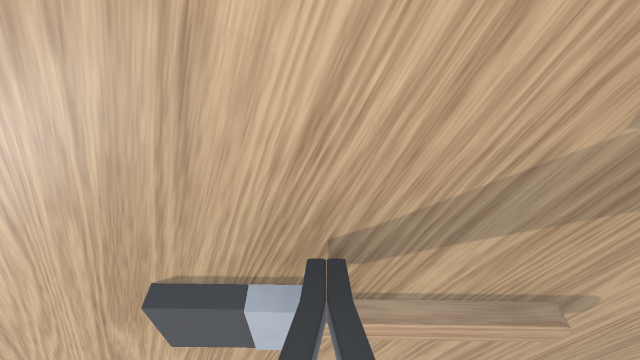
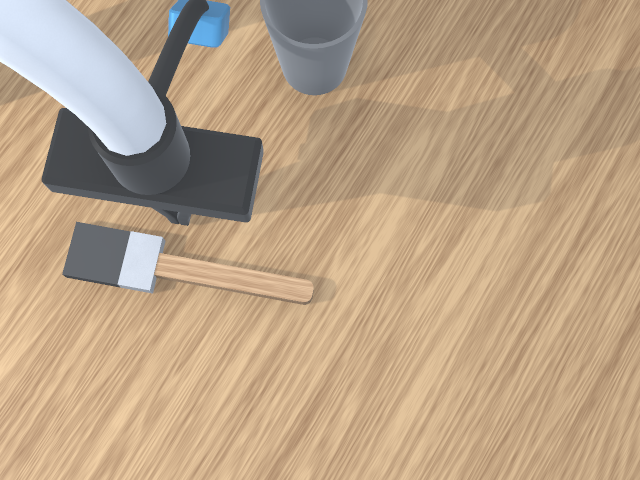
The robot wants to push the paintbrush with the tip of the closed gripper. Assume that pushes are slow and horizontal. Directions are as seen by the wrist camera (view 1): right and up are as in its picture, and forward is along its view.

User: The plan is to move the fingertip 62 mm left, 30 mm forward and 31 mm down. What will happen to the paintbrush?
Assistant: It slides, and turns counterclockwise by about 15° (seen from above).
